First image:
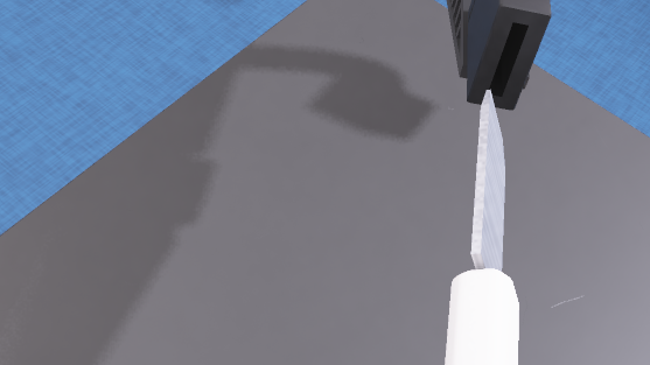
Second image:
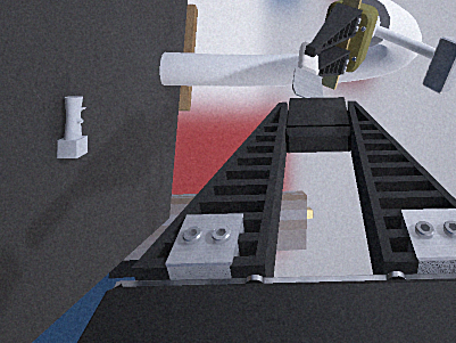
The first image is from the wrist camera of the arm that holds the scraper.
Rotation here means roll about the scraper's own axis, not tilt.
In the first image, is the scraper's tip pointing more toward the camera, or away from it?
away
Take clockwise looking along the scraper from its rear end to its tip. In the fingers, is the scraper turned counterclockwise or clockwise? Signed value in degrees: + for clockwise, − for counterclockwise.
-10.8
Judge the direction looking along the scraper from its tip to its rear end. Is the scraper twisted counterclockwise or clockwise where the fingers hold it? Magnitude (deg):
clockwise, 10.8°
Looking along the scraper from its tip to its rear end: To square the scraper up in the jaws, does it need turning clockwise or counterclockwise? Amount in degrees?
counterclockwise, 10.8°
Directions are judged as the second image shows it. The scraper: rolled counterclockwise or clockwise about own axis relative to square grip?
clockwise
